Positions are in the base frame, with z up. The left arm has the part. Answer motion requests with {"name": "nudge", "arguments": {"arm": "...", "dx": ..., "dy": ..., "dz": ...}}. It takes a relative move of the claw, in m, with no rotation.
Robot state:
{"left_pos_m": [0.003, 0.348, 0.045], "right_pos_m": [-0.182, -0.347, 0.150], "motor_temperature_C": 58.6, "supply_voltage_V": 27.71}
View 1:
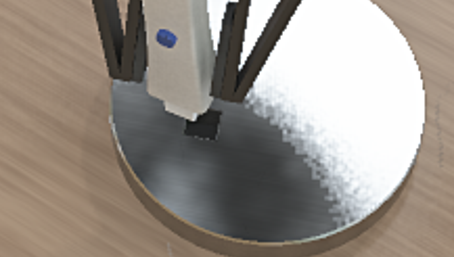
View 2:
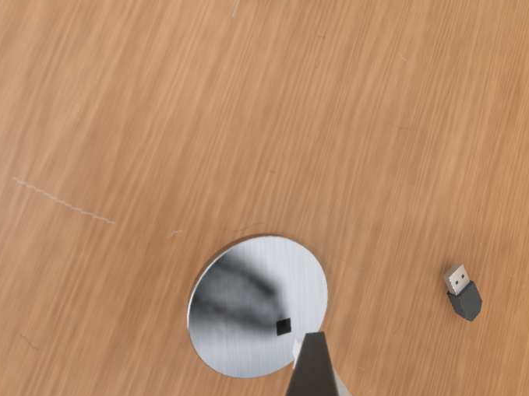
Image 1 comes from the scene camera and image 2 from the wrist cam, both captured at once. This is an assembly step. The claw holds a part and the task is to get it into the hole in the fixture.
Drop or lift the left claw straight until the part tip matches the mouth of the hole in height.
{"name": "nudge", "arguments": {"arm": "left", "dx": 0.000, "dy": 0.000, "dz": -0.010}}

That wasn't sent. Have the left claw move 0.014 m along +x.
{"name": "nudge", "arguments": {"arm": "left", "dx": 0.014, "dy": 0.000, "dz": 0.000}}
